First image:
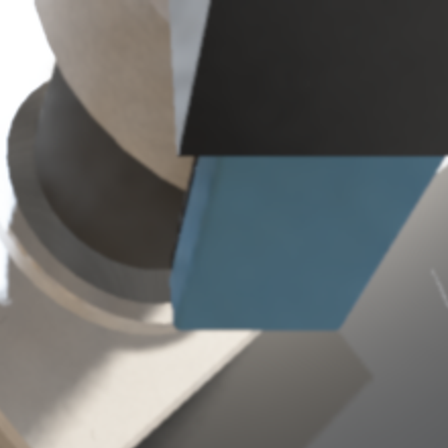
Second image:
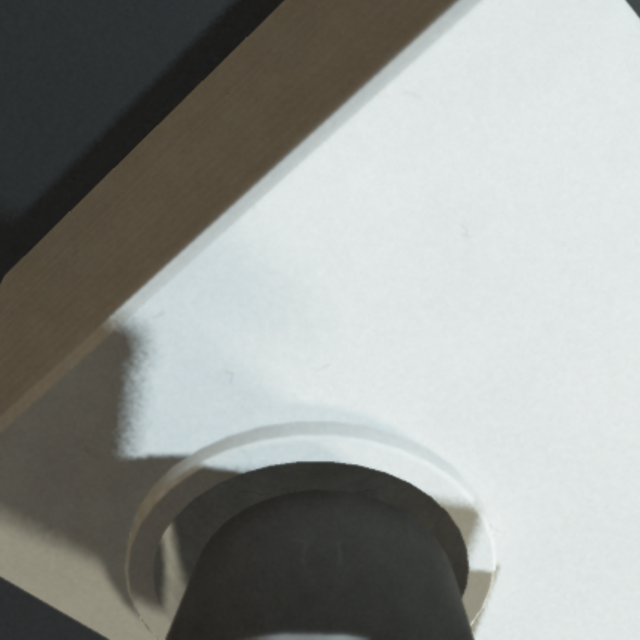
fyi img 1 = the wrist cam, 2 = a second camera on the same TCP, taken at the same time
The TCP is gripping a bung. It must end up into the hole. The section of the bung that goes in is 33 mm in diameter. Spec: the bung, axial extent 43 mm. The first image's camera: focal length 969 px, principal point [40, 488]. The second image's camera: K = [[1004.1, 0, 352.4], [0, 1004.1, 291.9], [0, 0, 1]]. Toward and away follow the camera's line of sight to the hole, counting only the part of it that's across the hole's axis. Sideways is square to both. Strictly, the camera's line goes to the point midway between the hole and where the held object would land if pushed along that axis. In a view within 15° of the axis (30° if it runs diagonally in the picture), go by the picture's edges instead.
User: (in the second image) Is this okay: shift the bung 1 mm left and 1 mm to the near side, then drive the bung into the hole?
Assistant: No. Tilt the bung's rear end 3° right and 6° to the far side, pivoting on its leading end. Then make that move, and slide it straight in.
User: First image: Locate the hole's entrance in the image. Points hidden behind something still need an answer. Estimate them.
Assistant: [127, 184]
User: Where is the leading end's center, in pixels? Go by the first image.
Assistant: [138, 169]
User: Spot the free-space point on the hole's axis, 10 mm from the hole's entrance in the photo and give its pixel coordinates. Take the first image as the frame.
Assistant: [168, 137]
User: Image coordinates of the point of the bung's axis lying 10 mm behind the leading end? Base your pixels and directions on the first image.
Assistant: [172, 122]
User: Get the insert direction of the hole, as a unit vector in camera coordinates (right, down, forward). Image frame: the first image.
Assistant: [-0.40, 0.29, 0.87]
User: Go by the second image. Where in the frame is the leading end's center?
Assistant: [323, 596]
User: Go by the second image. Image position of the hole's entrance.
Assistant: [312, 579]
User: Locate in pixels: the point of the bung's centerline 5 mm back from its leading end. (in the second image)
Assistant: [322, 632]
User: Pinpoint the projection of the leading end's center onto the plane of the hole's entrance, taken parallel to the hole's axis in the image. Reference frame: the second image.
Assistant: [323, 583]
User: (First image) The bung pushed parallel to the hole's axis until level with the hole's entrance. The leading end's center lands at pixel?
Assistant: [131, 178]
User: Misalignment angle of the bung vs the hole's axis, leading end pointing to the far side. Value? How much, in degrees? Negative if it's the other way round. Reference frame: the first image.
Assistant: 6
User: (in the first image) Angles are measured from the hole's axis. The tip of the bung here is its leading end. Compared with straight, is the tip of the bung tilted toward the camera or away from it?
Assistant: The tip is tilted 6° away from the camera.
